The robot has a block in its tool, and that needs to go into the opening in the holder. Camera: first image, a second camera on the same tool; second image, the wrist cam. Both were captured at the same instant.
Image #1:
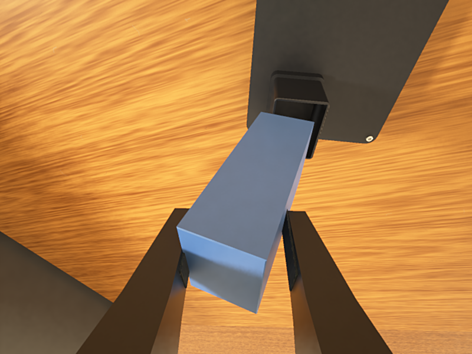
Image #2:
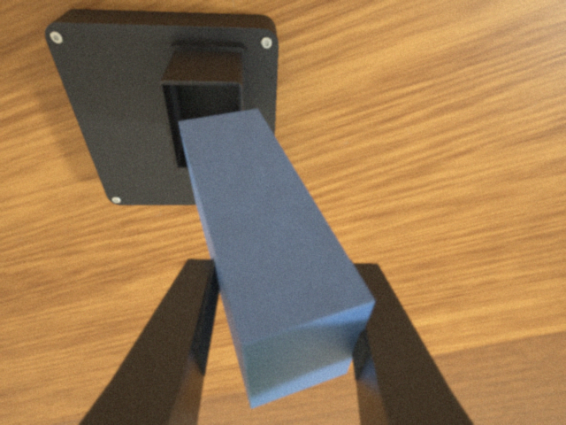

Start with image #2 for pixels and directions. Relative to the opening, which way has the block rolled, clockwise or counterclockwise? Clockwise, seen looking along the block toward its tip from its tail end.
Counterclockwise
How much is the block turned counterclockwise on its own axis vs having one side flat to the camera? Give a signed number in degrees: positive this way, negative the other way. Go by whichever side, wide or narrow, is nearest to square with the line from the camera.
-12.1
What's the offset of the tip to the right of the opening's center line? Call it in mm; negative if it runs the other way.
+8
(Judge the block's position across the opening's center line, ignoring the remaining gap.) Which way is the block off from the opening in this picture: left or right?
right
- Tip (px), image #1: (282, 147)
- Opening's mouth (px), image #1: (294, 131)
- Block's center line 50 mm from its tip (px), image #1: (250, 213)
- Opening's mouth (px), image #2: (205, 130)
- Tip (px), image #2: (224, 158)
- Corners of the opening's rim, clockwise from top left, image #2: (161, 84), (238, 85), (241, 168), (177, 167)
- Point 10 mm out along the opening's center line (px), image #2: (203, 144)
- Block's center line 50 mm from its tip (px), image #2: (266, 264)
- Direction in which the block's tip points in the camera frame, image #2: [-0.33, -0.67, 0.66]
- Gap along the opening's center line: 18 mm
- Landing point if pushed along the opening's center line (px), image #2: (226, 132)
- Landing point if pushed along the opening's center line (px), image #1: (281, 129)
